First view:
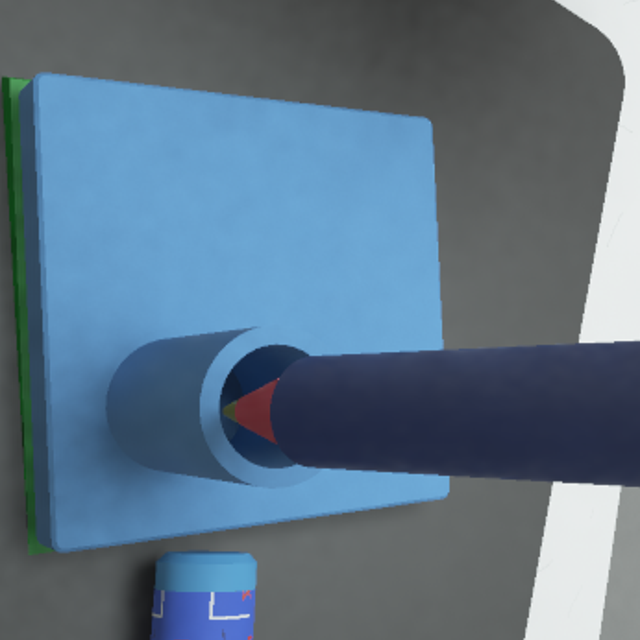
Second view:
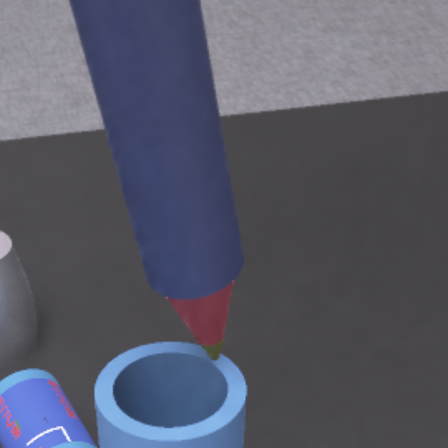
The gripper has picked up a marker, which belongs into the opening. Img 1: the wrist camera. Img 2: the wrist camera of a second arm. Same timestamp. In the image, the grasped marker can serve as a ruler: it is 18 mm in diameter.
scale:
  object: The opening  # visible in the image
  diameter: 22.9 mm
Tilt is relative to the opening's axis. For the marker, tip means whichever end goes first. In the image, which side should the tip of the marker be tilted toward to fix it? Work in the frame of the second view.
Left
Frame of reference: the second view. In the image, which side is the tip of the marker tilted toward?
Right
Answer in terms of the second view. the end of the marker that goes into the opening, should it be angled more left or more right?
left
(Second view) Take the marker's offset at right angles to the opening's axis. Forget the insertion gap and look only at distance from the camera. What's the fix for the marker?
Move it toward the camera.
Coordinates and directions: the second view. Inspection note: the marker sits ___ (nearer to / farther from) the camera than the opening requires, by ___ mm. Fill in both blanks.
Farther from, 6.6 mm
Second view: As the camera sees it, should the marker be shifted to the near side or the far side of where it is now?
the near side
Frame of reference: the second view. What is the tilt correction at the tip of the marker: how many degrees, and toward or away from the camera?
7° toward the camera
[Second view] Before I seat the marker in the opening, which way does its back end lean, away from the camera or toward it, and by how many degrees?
Toward the camera, by 7 degrees.
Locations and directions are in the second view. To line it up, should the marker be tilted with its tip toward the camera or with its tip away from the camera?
Tilt it 7° with its tip toward the camera.
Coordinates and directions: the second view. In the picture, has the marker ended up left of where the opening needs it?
No
